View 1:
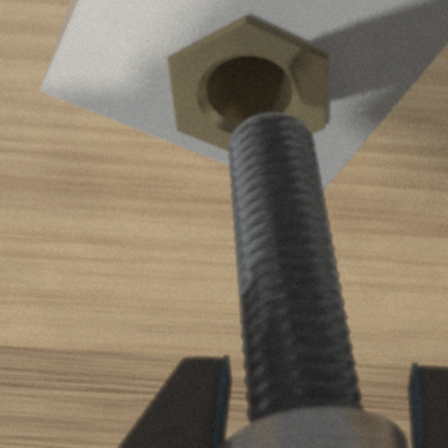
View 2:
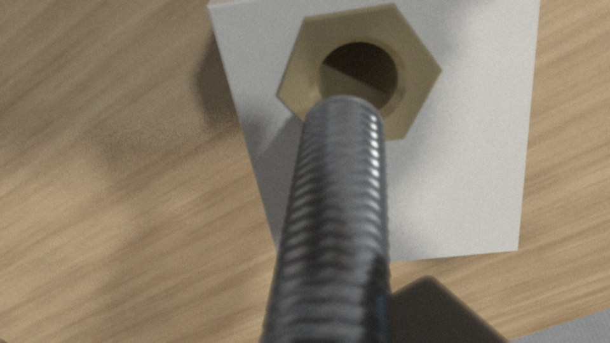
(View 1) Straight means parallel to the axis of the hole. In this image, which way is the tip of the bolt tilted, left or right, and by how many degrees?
Left, 5 degrees

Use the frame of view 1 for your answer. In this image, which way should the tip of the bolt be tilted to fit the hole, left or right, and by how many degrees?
Right, 5 degrees

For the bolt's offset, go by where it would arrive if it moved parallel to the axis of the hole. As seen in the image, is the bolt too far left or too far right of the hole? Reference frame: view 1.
Too far right
